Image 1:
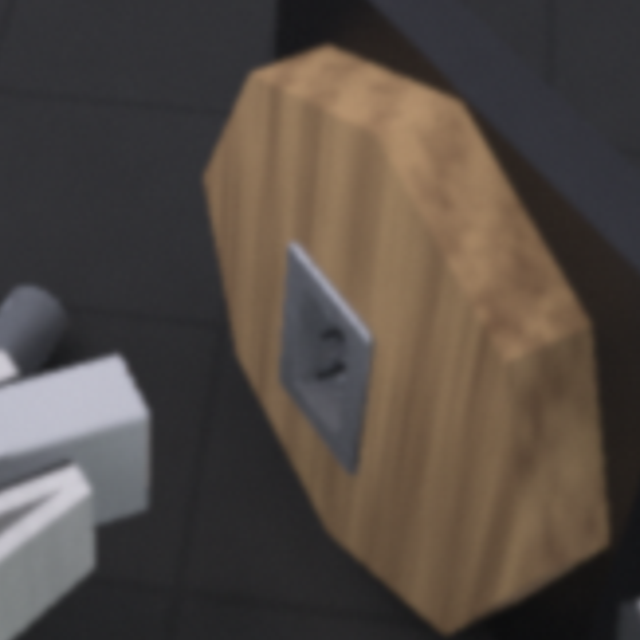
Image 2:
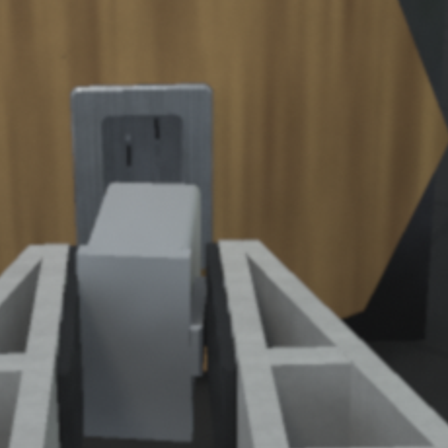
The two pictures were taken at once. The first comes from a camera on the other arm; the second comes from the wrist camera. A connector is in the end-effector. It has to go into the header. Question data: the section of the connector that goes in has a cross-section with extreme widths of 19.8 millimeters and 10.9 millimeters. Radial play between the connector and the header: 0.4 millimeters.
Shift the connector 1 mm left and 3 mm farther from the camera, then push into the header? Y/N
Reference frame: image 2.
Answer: No. Swing the connector's tail end 7° right, pivoting on its leading end. Then make that move, and guide it straight in.
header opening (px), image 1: (319,362)
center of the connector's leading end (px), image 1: (134,433)
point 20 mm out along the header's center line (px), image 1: (187,417)
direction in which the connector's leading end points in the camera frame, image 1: [0.94, -0.26, 0.23]
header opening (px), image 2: (143,182)
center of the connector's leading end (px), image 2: (155,259)
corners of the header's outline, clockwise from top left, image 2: (100,115), (183,114), (185,245), (105,247)
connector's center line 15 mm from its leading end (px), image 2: (140,324)
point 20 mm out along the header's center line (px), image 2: (145,248)
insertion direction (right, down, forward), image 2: [-0.01, -0.31, 0.95]
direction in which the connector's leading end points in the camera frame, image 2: [0.12, -0.29, 0.95]
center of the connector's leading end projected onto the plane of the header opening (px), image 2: (151,163)
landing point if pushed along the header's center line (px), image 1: (325,353)
